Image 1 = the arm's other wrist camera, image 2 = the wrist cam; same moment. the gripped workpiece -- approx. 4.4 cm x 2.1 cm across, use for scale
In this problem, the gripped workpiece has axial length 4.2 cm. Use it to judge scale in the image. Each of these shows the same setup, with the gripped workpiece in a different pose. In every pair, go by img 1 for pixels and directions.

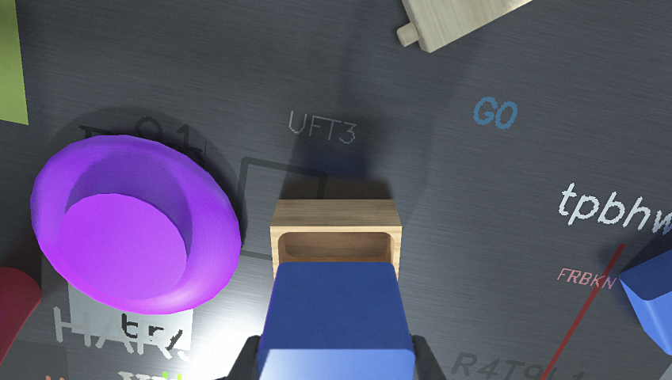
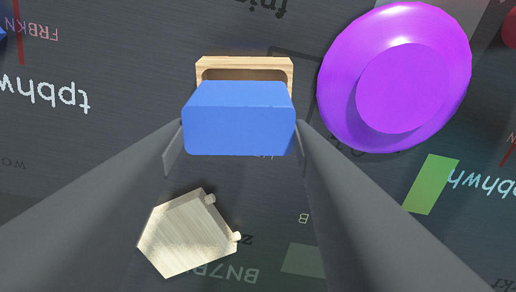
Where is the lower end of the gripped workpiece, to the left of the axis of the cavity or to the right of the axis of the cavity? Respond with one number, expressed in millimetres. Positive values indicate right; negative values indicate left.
0

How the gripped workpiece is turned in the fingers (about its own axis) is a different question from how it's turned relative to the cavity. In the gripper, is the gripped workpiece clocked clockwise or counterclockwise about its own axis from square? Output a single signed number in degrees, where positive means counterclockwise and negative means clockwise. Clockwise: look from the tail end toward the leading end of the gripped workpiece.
0

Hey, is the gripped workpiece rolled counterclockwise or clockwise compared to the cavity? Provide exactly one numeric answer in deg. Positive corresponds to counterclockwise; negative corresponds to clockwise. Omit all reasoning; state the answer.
0

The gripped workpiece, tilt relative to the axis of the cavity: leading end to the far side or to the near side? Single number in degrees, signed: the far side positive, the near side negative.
0

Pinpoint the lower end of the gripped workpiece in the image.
(335, 284)

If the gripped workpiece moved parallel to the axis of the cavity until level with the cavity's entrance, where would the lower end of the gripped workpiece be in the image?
(335, 258)

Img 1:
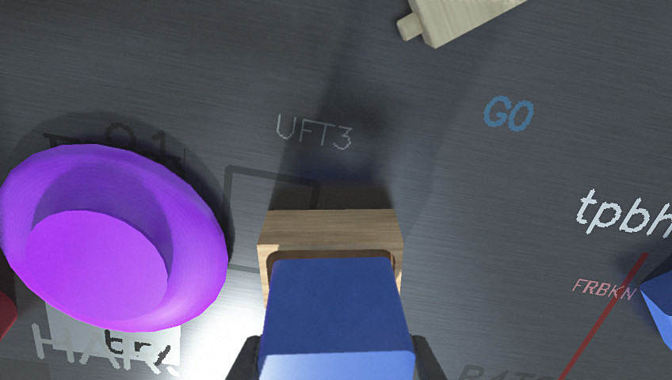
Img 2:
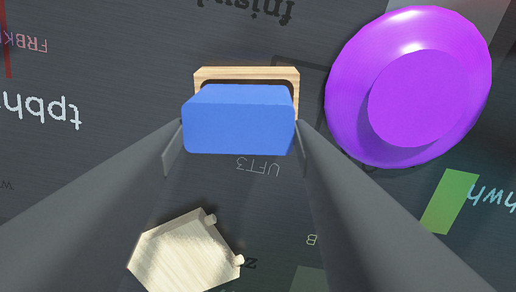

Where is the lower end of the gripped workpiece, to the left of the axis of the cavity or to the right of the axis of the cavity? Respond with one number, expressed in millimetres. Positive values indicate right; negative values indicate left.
1

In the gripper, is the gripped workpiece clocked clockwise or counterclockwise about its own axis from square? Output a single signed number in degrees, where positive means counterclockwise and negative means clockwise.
0

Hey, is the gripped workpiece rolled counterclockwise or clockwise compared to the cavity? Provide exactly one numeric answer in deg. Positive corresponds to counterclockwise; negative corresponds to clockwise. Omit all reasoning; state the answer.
-1

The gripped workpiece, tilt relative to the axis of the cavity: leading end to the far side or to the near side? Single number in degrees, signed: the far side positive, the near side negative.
-1

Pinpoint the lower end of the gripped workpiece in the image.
(332, 280)

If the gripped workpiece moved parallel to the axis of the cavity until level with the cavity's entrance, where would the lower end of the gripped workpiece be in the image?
(332, 277)

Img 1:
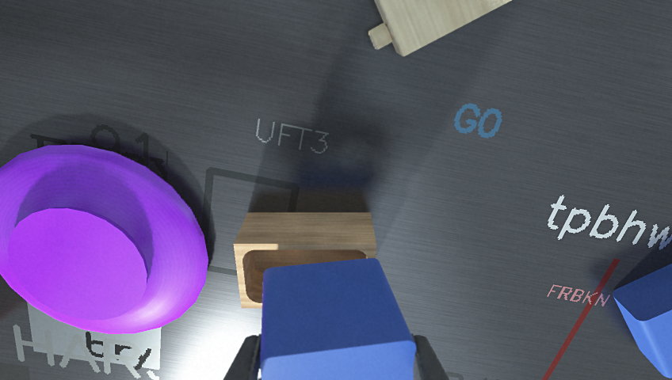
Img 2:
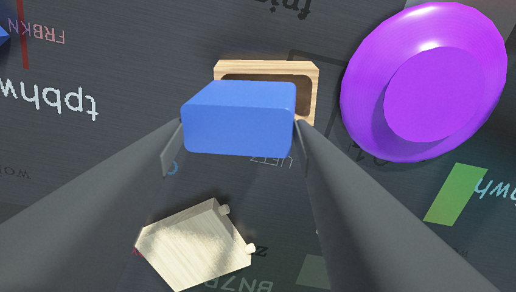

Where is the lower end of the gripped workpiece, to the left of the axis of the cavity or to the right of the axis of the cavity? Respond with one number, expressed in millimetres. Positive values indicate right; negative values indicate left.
7

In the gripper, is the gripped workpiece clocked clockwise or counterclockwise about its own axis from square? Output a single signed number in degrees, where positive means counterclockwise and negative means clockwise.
1

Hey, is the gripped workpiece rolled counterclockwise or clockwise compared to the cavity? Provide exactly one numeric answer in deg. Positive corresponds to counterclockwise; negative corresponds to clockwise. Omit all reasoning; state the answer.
1

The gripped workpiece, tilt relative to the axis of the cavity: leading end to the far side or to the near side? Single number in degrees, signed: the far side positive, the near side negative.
1

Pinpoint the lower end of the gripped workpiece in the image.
(323, 285)

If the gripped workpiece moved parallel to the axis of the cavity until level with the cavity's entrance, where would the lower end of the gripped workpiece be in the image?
(323, 277)

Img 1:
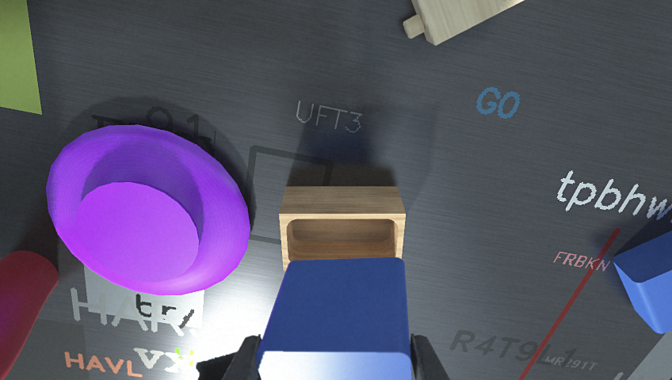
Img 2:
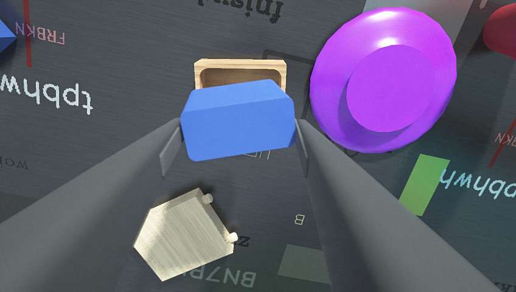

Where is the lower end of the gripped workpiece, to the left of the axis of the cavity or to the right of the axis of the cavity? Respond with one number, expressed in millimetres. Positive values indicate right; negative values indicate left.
2

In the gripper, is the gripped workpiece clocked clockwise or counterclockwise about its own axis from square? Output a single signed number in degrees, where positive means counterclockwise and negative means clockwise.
8

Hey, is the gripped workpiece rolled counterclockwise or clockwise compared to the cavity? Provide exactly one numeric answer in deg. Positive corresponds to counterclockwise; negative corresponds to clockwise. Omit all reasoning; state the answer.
8

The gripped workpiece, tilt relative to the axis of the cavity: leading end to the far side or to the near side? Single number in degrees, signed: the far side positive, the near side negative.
0

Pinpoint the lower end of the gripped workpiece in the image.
(347, 281)

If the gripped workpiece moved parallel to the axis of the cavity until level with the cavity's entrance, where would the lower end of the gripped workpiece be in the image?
(345, 240)

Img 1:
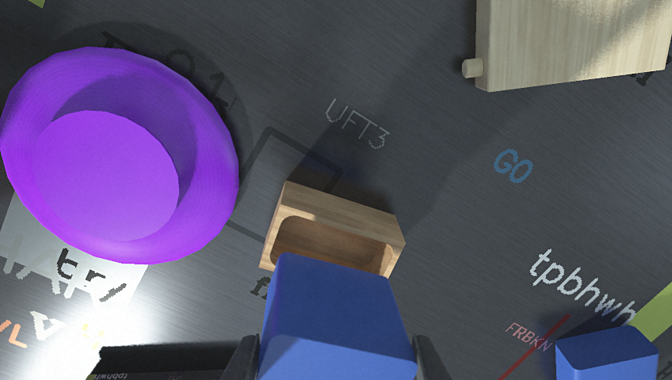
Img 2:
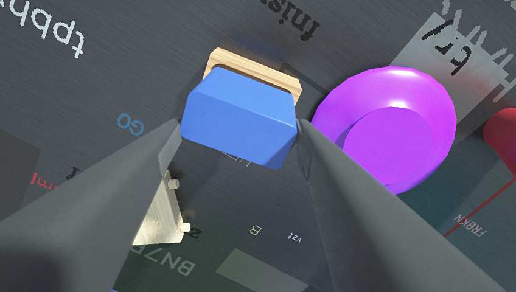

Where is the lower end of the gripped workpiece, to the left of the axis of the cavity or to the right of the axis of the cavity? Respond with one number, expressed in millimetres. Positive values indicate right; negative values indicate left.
-2

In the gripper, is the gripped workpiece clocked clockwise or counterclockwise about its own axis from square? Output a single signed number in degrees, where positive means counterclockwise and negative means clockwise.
-19

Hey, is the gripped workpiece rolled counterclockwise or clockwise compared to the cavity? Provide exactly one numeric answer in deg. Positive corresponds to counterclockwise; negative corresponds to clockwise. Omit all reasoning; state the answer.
1

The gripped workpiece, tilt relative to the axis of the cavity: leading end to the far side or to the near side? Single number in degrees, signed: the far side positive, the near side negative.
1

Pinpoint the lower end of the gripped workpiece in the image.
(328, 286)

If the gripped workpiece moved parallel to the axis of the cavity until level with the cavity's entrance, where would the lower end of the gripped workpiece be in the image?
(328, 263)
